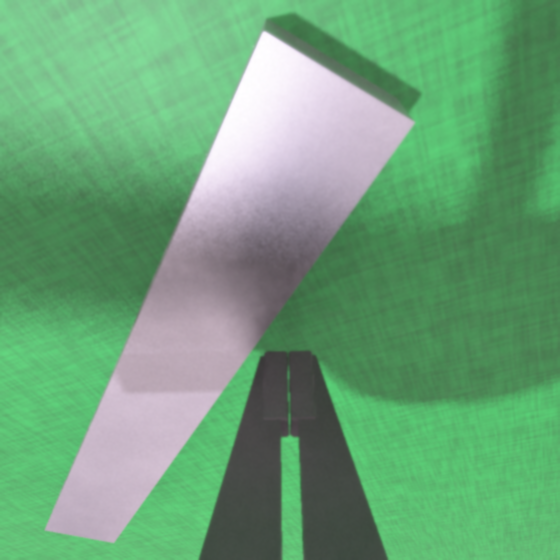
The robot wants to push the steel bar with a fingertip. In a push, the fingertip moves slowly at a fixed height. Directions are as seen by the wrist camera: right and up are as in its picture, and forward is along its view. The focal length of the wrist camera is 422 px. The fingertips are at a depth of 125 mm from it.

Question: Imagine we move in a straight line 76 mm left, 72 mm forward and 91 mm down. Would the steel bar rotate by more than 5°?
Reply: No

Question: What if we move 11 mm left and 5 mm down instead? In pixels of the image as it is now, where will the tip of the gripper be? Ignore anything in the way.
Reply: [250, 377]
